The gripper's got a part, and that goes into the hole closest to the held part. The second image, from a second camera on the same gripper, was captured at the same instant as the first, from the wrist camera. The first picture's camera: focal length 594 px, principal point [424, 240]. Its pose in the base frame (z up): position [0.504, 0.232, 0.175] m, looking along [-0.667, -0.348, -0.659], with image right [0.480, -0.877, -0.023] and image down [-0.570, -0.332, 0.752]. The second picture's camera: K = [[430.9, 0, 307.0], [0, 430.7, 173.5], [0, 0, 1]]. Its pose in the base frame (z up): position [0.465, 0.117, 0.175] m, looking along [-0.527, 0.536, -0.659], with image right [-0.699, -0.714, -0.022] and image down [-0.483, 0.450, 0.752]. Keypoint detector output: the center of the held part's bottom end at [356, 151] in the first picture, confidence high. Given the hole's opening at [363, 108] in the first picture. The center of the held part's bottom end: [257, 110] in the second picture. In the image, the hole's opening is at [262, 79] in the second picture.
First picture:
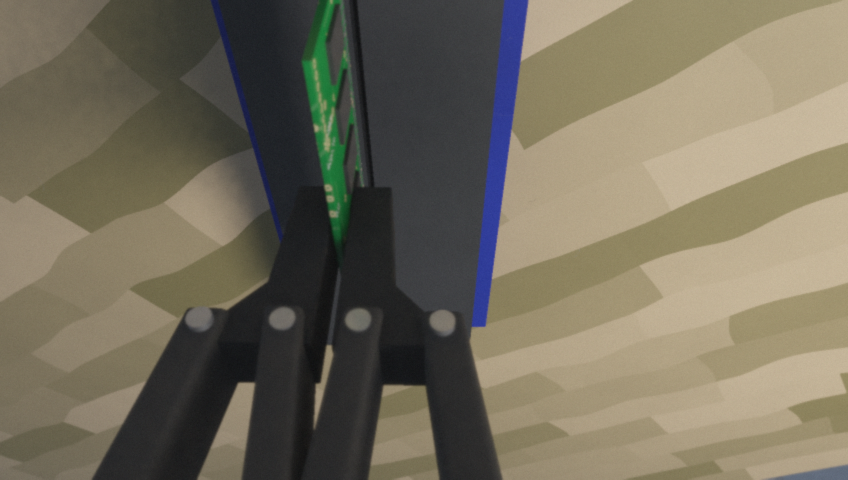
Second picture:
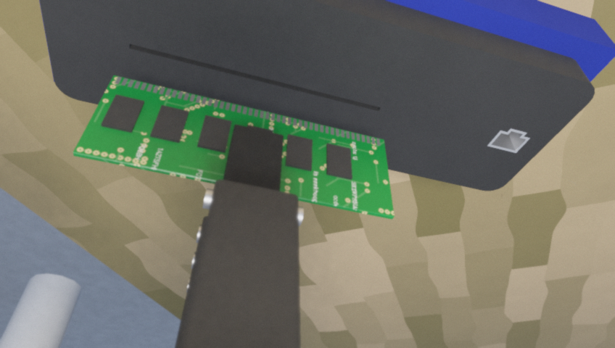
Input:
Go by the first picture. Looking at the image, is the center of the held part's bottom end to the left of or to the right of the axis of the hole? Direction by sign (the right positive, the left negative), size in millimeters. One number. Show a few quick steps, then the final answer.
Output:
Leading end at [356, 151], hole at [363, 108]
Gap along the axis ≈ 18.0 mm
Pushed straight in, it lands at [363, 108]
Its miss has a component of 0.5 px to the left
Scale that way ≈ 3.66 px/mm
Offset = 0.5 / 3.66 = 0.1 mm
Answer: -0.1
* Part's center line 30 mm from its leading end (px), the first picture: [343, 239]
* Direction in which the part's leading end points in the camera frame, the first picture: [0.02, -0.75, 0.66]
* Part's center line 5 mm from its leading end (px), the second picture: [255, 120]
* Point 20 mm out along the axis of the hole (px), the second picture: [256, 114]
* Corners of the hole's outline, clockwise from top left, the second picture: [135, 45], [375, 106], [373, 110], [135, 50]
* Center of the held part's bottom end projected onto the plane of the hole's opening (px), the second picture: [261, 79]
